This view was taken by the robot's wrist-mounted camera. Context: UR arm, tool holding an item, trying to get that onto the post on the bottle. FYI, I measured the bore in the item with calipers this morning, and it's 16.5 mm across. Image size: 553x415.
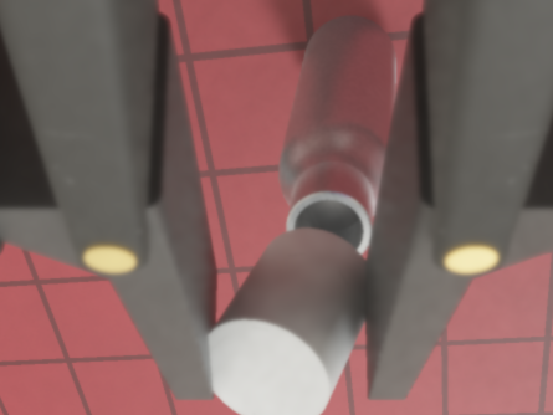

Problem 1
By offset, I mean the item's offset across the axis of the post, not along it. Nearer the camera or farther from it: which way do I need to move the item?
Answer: Nearer the camera.

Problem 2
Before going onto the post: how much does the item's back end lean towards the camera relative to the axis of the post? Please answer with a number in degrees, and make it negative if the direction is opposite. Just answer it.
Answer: -3

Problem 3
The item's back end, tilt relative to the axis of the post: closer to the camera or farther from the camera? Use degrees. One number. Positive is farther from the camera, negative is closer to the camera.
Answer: +3

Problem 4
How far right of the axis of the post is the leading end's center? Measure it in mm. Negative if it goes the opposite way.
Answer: -1

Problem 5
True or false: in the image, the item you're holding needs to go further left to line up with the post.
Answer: False
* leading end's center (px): x=317, y=280
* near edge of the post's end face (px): x=333, y=192
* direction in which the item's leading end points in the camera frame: [0.33, -0.67, 0.67]
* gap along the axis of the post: 13 mm
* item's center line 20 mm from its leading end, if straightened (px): x=307, y=357
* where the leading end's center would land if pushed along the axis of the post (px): x=322, y=239
